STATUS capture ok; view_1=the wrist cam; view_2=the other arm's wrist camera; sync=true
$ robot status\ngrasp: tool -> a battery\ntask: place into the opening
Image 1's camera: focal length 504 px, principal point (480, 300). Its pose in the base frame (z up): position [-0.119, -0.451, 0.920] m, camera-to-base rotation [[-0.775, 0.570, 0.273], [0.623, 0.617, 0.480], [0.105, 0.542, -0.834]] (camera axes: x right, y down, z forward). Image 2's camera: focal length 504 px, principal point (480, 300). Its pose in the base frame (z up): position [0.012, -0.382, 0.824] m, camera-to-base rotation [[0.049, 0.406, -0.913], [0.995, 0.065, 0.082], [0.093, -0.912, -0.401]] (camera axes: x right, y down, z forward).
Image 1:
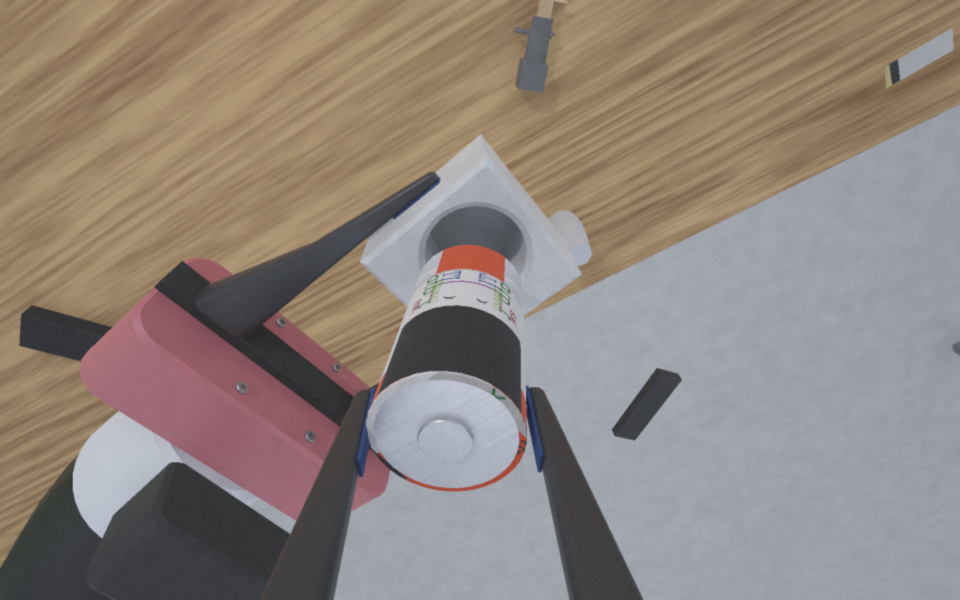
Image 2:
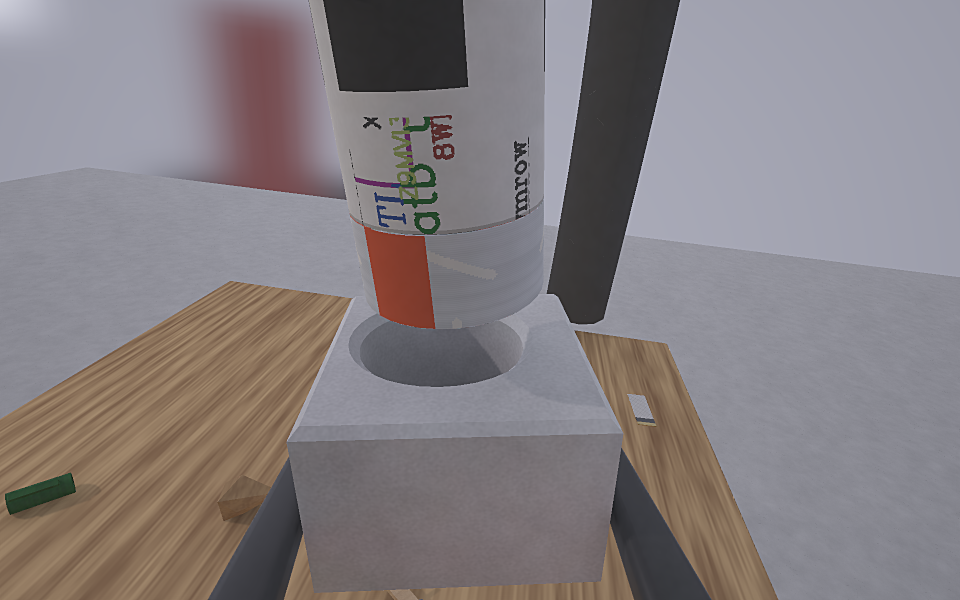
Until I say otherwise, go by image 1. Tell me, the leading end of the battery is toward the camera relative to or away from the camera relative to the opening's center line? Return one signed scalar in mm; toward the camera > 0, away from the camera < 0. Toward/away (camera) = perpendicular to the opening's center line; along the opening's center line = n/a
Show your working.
Image 1: tip at (470, 293), opening at (476, 257)
Image 2: tip at (454, 282), opening at (441, 335)
Let g be the gap along the axis, d the offset away from image 1's camera, and s the offset to the right in image 1
s ≈ -3.0 mm
In image 1 it looks 10.8 mm out along the axis: 0.41 g + 0.91 d + 0.02 s = 10.8
In image 2 it looks 9.8 mm out along the axis: 0.88 g - 0.28 d + 0.38 s = 9.8
Solving: g = 14.2 mm, d = 5.5 mm
Final answer: -5.5
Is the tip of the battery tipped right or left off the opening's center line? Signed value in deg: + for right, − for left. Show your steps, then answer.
Tip at (470, 293)
50 mm back along its center line: (452, 401)
If it were straight, that would be at (478, 400)
The difference has a component of 26.5 px left
At about 4.5 px/mm, that's 26.5 / 4.5 = 5.9 mm
Its back end leans asin(5.9 / 50) = 7° that way, so its tip points right
Final answer: 7
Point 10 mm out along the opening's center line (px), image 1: (477, 271)
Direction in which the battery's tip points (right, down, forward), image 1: [0.06, -0.49, 0.87]
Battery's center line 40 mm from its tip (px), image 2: (432, 43)
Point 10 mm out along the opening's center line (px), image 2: (440, 291)
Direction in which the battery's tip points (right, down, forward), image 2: [0.06, 0.87, 0.49]
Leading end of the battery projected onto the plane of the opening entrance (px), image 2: (455, 348)
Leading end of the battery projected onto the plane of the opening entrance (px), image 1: (468, 273)
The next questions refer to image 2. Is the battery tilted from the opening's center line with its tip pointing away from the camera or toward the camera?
Away
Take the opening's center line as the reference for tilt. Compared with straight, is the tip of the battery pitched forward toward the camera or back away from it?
The tip is pitched back away from the camera.
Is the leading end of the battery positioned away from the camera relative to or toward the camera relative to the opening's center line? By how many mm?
Toward, 5.6 mm
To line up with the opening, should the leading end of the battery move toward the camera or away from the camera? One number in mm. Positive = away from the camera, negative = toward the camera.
5.6
